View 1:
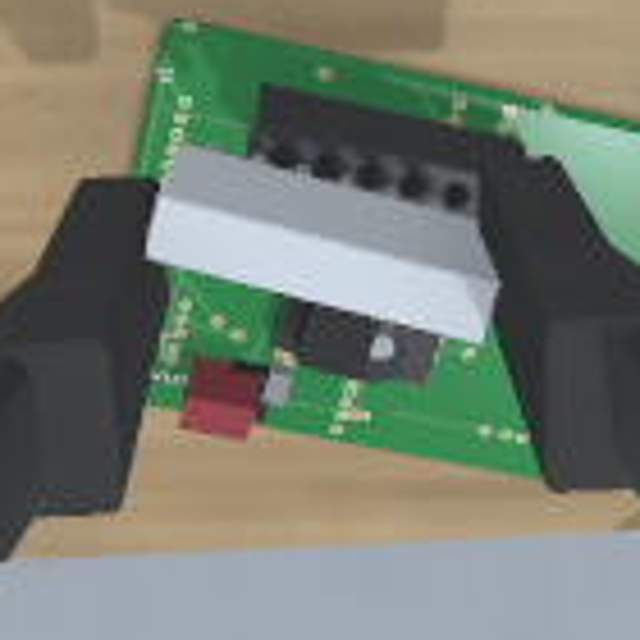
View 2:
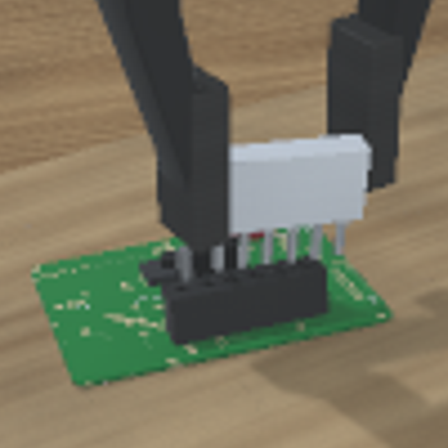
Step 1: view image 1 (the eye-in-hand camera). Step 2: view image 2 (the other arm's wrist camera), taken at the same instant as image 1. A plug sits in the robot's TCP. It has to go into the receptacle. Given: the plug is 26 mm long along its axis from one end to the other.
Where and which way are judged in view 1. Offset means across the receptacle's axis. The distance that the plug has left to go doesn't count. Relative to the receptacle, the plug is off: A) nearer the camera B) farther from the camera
A
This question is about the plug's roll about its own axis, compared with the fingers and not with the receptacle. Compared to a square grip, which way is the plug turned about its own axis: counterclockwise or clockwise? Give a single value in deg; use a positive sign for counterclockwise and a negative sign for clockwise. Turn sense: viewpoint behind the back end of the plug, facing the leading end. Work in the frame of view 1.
-17.6
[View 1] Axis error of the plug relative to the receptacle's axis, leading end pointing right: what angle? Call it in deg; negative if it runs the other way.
+0.3
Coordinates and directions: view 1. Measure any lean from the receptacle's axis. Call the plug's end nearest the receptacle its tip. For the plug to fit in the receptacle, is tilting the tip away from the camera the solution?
No
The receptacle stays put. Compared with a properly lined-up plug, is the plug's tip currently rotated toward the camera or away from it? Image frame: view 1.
The tip is rotated 12.6° away from the camera.
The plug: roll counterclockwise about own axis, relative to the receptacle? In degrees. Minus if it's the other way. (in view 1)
-0.7
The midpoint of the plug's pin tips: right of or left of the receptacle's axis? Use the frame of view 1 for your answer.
Left
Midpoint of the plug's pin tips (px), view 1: (324, 179)
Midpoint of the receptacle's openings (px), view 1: (391, 182)
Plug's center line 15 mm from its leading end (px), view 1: (322, 227)
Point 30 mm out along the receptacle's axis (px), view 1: (413, 355)
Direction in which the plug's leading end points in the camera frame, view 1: [0.01, -0.20, 0.98]
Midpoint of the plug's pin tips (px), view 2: (278, 260)
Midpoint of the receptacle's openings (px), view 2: (244, 275)
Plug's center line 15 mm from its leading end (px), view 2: (284, 197)
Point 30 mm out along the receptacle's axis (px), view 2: (231, 134)
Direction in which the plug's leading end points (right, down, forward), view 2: [-0.06, 0.77, 0.63]
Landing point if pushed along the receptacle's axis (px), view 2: (279, 266)
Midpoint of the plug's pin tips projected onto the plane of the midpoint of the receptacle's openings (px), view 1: (324, 173)
